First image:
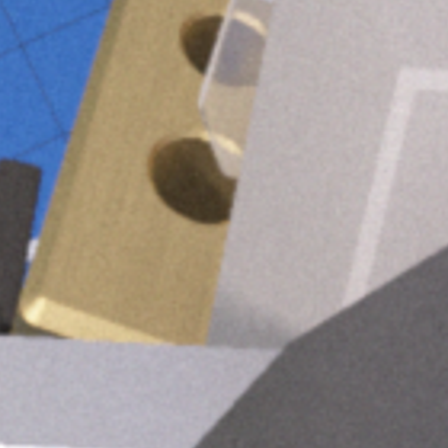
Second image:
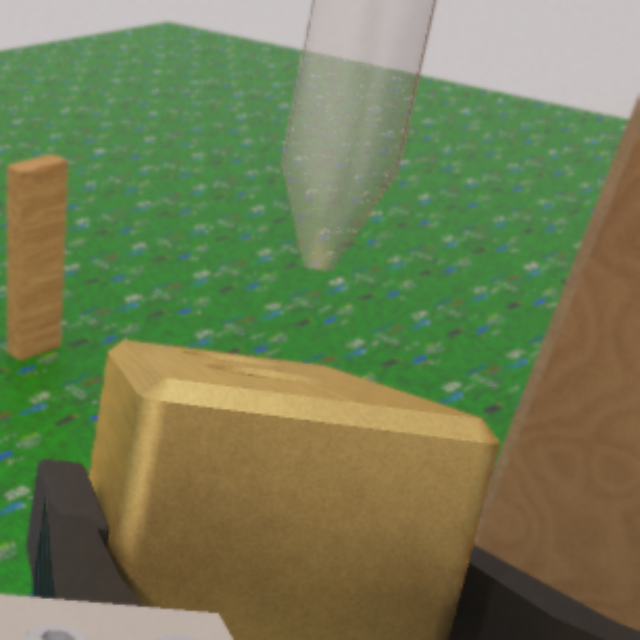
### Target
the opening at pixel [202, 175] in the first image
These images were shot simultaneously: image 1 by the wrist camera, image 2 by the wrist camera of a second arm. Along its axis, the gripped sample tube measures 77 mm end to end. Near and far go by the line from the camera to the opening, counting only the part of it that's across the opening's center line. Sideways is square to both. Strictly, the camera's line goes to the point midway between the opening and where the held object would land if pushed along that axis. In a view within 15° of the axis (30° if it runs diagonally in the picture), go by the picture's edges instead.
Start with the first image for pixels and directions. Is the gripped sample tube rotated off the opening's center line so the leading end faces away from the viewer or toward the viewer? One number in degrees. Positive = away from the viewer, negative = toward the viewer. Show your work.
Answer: If it were straight, the gripped sample tube would be seen about 40° from end-on
It's seen about 36° from end-on
Its back end leans 40 - 36 = 4° toward the viewer, so its leading end points away from the viewer
Answer: 4

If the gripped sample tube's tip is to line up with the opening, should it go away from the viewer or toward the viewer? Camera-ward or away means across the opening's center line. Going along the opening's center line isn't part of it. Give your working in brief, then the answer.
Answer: The first image: leading end at (232, 166), opening at (202, 175)
The second image: leading end at (317, 268), opening at (263, 373)
Let g be the gap along the axis, d the offset away from the first image's camera, and s the offset to the right in the first image
s ≈ 3.0 mm
In the first image it looks 2.4 mm out along the axis: 0.64 g + 0.77 d - 0.01 s = 2.4
In the second image it looks 12.7 mm out along the axis: 1.0 g + 0.07 d + 0.01 s = 12.7
Solving: g = 13.2 mm, d = -7.8 mm
Answer: Away
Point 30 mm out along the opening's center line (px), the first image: (260, 17)
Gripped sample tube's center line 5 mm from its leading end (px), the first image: (241, 142)
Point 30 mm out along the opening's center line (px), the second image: (312, 123)
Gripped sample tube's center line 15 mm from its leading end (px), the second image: (346, 128)
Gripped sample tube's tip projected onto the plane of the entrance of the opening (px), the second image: (294, 382)
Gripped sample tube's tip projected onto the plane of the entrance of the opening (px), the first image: (207, 232)

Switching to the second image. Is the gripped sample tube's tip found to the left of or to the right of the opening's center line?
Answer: Right

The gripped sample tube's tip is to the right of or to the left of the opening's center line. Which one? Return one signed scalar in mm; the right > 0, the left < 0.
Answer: 3.8
